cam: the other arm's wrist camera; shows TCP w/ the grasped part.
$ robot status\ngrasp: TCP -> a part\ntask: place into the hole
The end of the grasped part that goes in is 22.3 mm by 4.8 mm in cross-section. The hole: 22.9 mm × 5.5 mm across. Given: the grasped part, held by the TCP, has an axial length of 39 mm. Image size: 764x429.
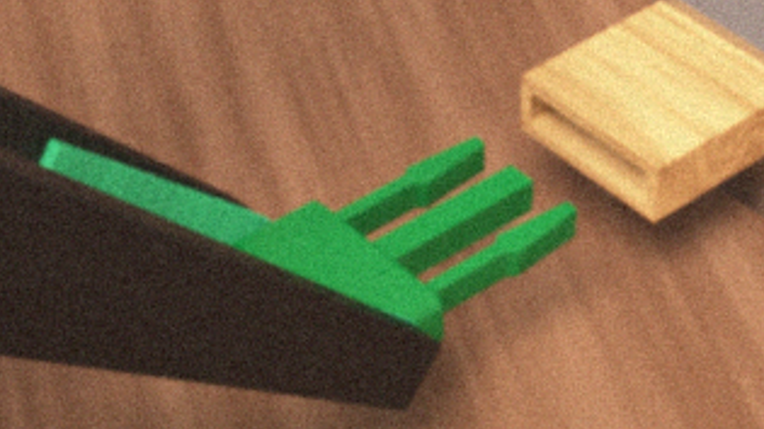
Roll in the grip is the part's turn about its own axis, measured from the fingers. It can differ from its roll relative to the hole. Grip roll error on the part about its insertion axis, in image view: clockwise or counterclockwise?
clockwise
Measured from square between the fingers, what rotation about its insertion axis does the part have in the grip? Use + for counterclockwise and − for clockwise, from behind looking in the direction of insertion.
-3.8°
